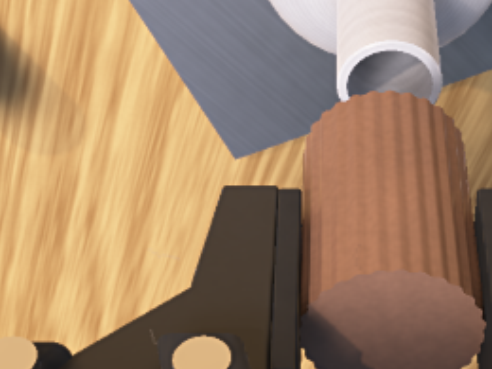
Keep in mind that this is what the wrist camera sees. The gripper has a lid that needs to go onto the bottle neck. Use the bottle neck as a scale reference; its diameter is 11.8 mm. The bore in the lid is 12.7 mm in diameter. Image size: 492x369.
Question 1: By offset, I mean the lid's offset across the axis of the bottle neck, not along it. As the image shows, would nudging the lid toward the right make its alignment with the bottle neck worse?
No

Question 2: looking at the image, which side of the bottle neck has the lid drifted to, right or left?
left

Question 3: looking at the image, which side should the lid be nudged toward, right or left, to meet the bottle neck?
right
